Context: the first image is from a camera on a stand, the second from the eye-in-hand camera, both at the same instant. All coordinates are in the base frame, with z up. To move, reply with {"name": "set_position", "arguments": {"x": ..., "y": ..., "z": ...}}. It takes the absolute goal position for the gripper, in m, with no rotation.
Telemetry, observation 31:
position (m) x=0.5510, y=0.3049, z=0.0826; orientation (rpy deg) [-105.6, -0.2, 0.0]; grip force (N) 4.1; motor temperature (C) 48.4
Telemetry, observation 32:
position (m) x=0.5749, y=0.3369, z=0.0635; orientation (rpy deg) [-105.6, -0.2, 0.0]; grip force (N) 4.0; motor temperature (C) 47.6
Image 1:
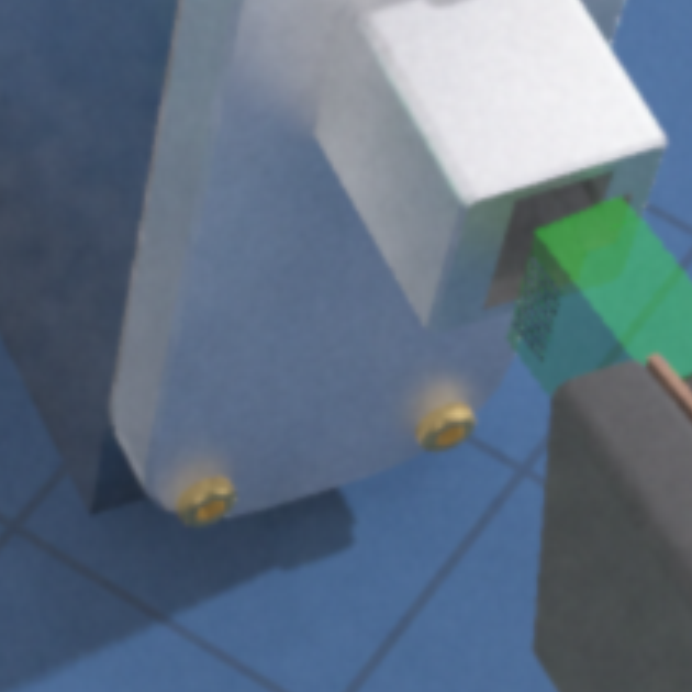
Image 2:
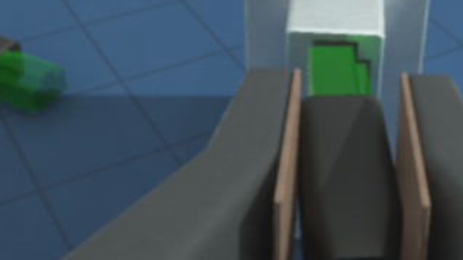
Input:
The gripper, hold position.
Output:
{"name": "set_position", "arguments": {"x": 0.5749, "y": 0.3369, "z": 0.0635}}

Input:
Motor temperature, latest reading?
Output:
47.6 C

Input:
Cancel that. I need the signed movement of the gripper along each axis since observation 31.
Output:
x=0.0239, y=0.0320, z=-0.0191
